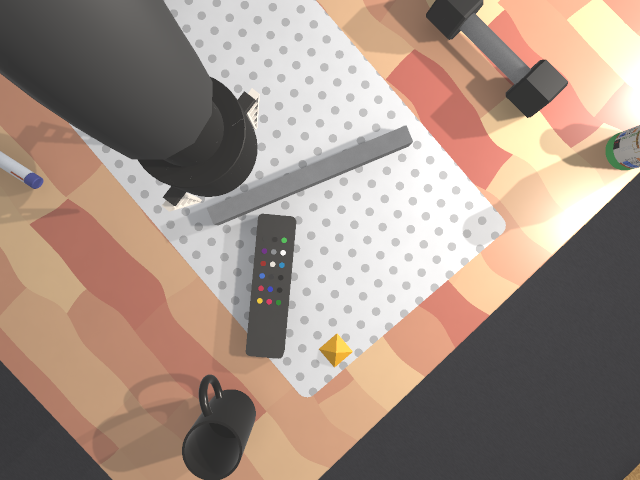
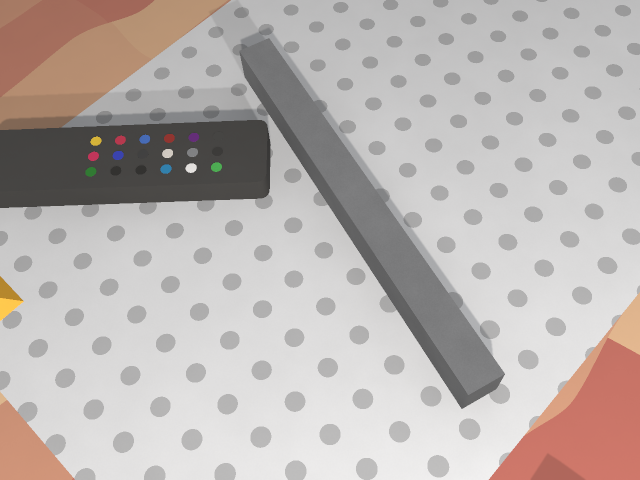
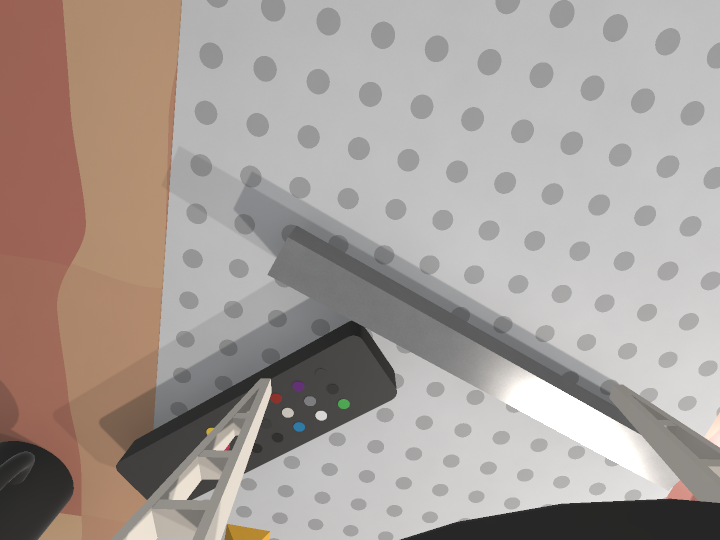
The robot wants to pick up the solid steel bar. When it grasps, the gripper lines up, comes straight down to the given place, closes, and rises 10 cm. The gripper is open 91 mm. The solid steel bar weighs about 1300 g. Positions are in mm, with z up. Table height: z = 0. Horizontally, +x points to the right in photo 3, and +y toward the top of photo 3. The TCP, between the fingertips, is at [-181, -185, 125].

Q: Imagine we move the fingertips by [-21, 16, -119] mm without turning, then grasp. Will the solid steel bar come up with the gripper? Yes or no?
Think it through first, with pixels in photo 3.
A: Open fingertips: [278, 227] and [448, 229]
Their height above the table: 7 mm
Way in: clear.
The fingers overlap it by 20 mm from their tips.
They only catch its edge, so the first finger pushes it aside.
Answer: No
